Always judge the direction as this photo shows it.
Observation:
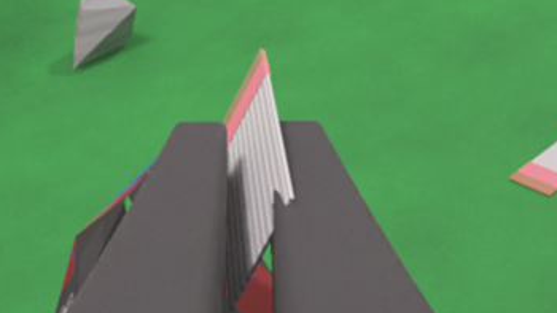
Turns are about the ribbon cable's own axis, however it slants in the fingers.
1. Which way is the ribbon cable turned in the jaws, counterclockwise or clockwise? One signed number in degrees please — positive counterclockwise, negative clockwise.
-27
